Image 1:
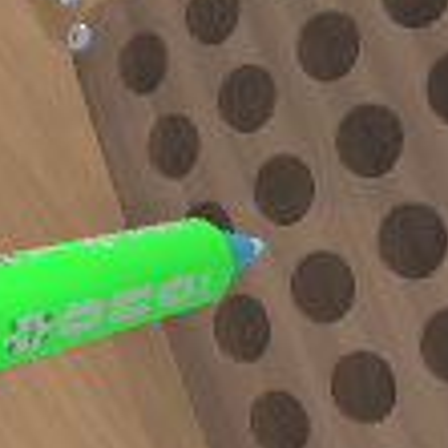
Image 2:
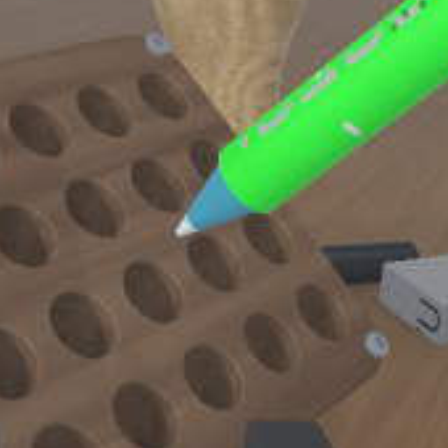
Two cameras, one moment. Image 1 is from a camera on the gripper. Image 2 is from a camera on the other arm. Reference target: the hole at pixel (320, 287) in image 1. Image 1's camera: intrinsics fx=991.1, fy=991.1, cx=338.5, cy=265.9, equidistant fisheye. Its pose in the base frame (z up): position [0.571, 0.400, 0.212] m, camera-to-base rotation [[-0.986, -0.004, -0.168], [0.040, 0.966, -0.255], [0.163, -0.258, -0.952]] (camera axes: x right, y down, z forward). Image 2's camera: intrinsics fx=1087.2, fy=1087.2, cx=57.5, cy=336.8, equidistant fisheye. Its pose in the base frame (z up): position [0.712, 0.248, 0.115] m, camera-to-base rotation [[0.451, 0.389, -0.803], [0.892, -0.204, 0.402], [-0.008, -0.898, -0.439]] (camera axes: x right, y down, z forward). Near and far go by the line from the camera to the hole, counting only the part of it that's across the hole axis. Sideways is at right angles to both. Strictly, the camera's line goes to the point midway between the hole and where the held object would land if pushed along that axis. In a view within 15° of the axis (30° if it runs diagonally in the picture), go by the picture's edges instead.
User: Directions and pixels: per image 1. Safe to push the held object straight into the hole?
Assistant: Not yet. Tilt the held object's rear end 8° up in the image, pivoting on its leading end. Shift the held object 8.3 mm down in the image. Then guide it straight in.
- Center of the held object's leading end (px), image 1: [260, 245]
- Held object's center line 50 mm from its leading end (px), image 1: [55, 296]
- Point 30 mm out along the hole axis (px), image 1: [231, 295]
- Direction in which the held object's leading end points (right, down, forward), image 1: [0.49, -0.16, 0.86]
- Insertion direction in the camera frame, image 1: [0.48, -0.02, 0.88]
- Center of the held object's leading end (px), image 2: [178, 233]
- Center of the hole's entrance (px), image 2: [155, 290]
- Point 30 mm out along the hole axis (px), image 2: [243, 206]
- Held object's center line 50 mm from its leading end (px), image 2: [382, 74]
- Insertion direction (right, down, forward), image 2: [-0.47, 0.48, 0.74]
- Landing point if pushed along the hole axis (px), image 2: [121, 289]
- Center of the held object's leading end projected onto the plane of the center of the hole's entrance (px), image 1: [318, 245]
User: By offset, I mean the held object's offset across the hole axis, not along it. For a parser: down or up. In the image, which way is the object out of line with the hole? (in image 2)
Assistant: up
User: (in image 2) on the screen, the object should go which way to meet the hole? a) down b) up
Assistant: a
